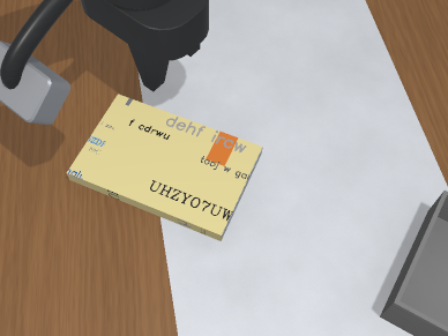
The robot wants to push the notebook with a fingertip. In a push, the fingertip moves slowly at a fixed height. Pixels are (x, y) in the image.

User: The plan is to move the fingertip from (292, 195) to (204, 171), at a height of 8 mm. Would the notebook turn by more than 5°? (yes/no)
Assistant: no
